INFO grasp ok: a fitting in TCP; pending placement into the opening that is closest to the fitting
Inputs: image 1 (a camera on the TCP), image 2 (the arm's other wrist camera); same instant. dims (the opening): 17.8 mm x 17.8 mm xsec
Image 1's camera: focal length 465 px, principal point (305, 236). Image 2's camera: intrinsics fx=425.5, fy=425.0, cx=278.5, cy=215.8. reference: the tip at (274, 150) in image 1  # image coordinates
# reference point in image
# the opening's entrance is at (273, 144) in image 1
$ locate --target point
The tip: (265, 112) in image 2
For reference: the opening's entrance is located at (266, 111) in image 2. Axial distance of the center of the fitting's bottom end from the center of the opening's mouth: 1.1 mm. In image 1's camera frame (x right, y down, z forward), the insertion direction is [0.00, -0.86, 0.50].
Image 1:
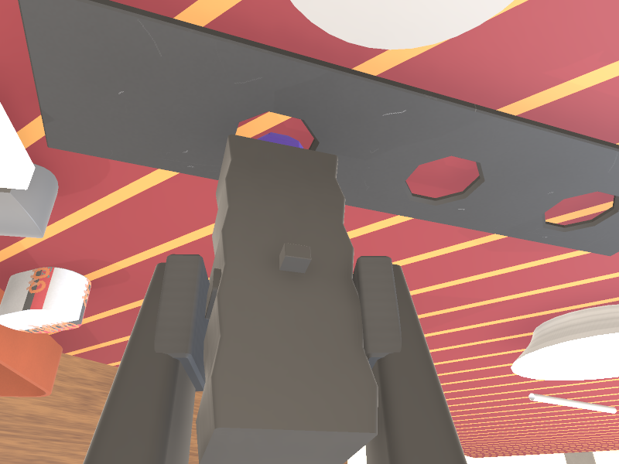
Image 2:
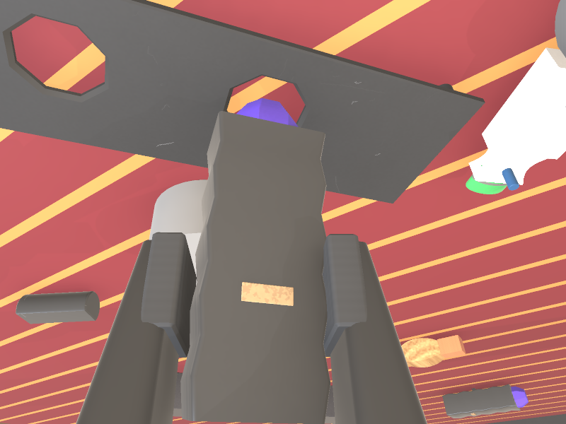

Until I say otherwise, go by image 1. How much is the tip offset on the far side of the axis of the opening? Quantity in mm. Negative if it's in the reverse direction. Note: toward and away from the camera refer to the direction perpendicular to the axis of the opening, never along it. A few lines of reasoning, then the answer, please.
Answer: Image 1: tip at (274, 150), opening at (273, 144)
Image 2: tip at (265, 112), opening at (266, 111)
Let g be the gap along the axis, d the offset away from image 1's camera, and s the offset to the right in image 1
s ≈ 0.2 mm
In image 1 it looks 1.3 mm out along the axis: 0.75 g + 0.66 d = 1.3
In image 2 it looks 0.2 mm out along the axis: 0.66 g - 0.75 d - 0.06 s = 0.2
Solving: g = 1.1 mm, d = 0.7 mm
So: 0.7

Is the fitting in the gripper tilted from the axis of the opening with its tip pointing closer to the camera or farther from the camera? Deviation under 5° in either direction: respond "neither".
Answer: farther

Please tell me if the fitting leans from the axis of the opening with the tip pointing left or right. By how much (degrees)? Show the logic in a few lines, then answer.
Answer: Tip at (274, 150)
50 mm back along its center line: (281, 346)
If it were straight, that would be at (266, 367)
The difference has a component of 13.5 px right
At about 5.91 px/mm, that's 13.5 / 5.91 = 2.3 mm
Its back end leans asin(2.3 / 50) = 3° that way, so its tip points left
So: left, 3°

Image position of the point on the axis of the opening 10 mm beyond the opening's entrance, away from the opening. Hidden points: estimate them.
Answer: (272, 179)

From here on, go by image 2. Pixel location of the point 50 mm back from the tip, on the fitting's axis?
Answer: (254, 327)

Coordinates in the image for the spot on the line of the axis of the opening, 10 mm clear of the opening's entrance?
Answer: (266, 141)

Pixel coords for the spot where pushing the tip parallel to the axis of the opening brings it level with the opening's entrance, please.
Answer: (265, 109)

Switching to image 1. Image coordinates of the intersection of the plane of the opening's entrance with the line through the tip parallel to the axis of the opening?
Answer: (274, 146)

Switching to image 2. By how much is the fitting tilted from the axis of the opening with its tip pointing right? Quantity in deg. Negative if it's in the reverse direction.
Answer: 3

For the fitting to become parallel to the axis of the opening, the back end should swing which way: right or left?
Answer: right
